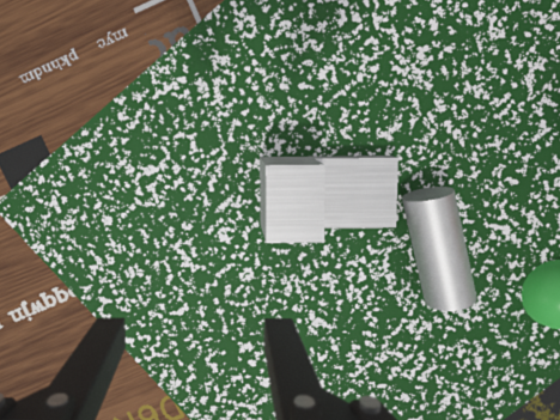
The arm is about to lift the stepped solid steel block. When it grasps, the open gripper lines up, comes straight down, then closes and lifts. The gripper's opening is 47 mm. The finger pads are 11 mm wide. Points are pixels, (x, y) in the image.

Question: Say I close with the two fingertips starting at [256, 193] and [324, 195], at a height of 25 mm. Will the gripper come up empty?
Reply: No.
